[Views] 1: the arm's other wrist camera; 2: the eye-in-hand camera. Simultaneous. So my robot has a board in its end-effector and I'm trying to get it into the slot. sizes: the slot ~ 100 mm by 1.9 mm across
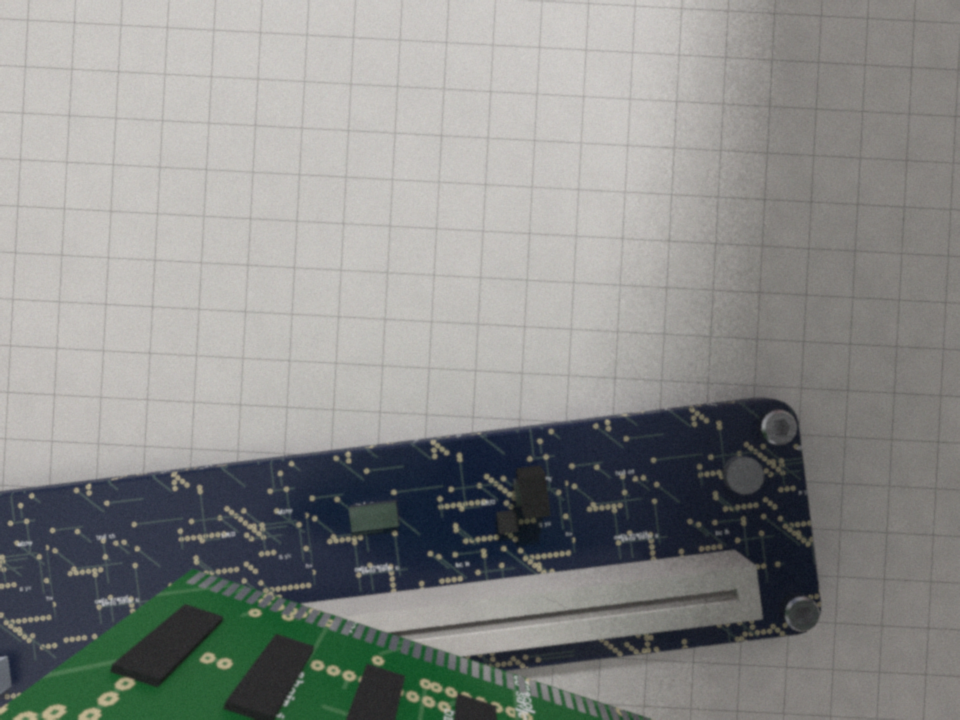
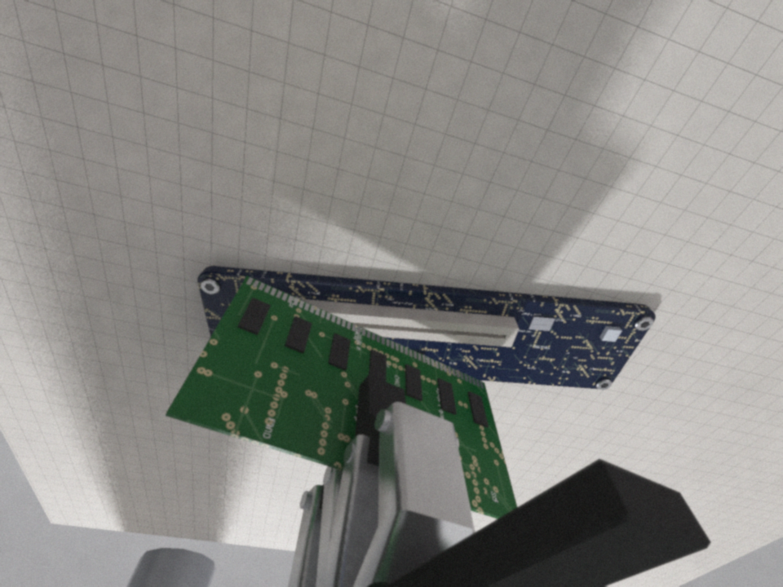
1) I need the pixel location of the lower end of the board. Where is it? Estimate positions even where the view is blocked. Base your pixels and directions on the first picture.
(473, 664)

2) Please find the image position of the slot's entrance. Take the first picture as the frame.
(469, 628)

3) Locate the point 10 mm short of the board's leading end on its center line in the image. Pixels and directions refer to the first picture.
(472, 710)

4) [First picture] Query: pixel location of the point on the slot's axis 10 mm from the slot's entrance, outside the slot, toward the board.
(467, 664)

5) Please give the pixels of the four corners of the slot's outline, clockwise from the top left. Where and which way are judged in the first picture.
(212, 654), (724, 591), (726, 601), (213, 665)

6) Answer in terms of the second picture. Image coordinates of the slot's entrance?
(379, 326)

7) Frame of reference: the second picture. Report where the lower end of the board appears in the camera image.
(377, 336)

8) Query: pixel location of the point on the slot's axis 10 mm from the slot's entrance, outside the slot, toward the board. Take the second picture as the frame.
(378, 344)

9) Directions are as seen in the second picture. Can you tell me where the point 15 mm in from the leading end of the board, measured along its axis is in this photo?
(376, 366)

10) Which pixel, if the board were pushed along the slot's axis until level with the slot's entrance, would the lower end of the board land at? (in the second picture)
(378, 323)

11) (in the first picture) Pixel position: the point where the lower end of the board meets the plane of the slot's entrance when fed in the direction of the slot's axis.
(473, 637)

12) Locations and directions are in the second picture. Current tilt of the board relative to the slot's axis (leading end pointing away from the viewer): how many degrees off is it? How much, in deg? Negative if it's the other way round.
0

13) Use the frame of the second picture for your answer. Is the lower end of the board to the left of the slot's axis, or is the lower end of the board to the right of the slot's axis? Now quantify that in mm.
left, 0.5 mm

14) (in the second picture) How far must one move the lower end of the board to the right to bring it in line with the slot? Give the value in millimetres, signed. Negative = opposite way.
0.5

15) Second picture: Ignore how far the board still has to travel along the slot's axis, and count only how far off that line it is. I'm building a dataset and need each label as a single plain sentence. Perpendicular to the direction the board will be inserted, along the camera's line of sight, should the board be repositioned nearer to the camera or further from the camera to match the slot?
It should be repositioned further from the camera.

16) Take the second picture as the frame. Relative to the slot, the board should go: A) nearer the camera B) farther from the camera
B

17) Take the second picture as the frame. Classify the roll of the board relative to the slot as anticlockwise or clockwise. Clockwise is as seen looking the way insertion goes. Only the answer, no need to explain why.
clockwise

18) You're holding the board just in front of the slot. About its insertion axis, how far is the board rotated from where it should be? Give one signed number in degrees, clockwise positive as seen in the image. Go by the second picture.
+25°

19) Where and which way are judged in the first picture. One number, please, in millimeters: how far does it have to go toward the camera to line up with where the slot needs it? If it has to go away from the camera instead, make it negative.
+1.7 mm

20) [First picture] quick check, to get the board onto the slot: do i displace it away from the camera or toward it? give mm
toward the camera, 1.7 mm

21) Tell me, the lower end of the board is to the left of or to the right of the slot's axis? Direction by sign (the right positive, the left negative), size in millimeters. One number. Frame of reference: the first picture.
0.8

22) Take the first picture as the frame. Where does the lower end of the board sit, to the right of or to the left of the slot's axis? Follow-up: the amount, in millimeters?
right, 0.8 mm
